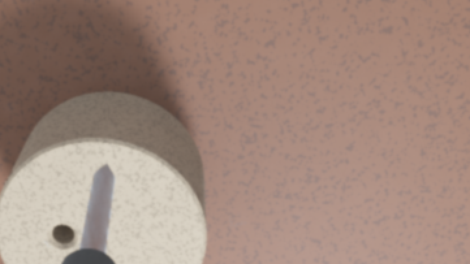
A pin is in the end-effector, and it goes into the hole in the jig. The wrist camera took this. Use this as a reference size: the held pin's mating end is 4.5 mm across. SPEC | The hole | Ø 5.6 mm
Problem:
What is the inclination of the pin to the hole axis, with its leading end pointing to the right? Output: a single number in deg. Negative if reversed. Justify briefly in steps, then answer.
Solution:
Leading end at (106, 164)
30 mm back along its center line: (94, 236)
If it were straight, that would be at (88, 236)
The difference has a component of 6.0 px to the right
At about 5.79 px/mm, that's 6.0 / 5.79 = 1.0 mm
Its back end leans asin(1.0 / 30) = 2° that way, so its leading end points to the left
=> -2

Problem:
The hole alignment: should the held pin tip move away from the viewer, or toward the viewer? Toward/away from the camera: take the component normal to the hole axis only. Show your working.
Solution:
Leading end at (106, 164), hole at (62, 236)
Gap along the axis ≈ 11.2 mm
Pushed straight in, it lands at (111, 143)
Its miss has a component of 102.2 px toward the viewer
Scale that way ≈ 3.82 px/mm
Offset = 102.2 / 3.82 = 26.8 mm
=> away

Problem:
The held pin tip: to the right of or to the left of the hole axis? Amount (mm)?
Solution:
right, 5.0 mm

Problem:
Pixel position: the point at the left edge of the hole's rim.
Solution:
(51, 232)

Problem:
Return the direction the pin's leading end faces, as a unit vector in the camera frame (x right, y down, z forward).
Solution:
[0.00, -0.56, 0.83]

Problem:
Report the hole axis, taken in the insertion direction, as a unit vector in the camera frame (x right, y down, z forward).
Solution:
[0.03, -0.55, 0.83]
